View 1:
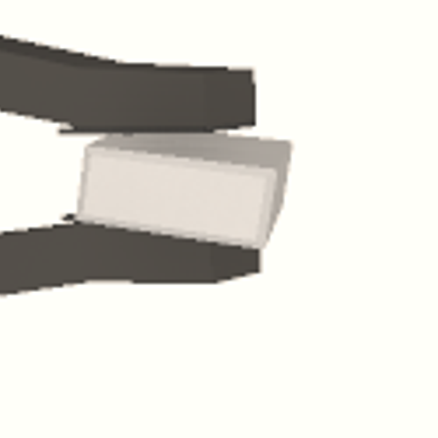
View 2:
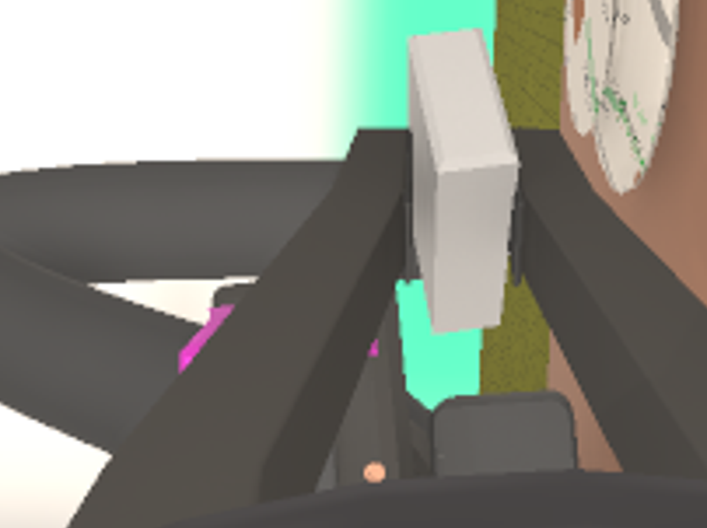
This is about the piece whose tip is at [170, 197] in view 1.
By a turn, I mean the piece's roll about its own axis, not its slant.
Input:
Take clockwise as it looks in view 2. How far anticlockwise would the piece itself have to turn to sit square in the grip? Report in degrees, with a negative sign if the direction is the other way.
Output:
-10
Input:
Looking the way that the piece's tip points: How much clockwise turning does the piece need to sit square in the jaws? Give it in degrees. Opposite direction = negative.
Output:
10
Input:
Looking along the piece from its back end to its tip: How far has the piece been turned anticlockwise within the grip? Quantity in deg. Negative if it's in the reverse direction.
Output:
10
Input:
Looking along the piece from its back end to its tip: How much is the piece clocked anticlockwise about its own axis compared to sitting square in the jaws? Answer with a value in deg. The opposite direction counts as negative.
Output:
10
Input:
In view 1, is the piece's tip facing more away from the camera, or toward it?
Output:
toward
